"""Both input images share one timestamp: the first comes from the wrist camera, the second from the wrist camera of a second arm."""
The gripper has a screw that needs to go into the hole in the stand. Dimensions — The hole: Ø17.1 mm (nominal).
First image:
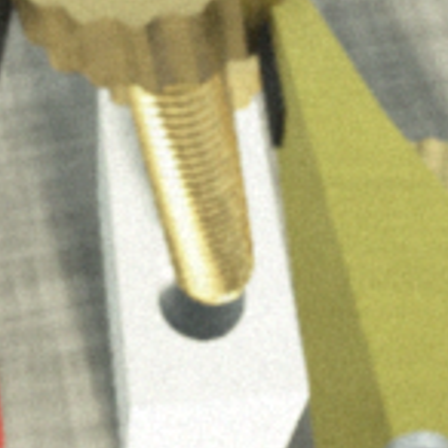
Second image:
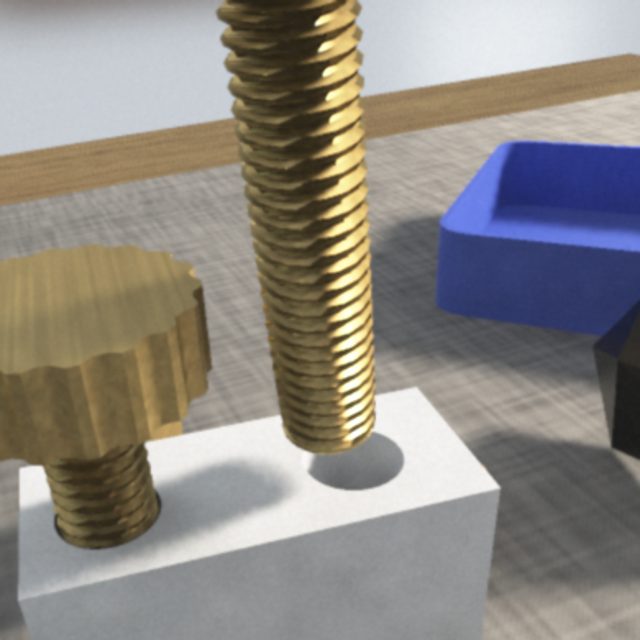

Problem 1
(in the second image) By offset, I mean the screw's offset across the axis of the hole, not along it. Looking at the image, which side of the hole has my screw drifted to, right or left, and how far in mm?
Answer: Left, 3.9 mm

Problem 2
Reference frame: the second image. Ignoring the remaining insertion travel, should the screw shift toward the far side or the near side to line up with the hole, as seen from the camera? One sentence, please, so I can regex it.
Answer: It should shift toward the near side.

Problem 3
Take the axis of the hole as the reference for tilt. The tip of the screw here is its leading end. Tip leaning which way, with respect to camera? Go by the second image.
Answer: Away from the camera.

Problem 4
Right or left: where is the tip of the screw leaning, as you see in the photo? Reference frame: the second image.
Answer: right
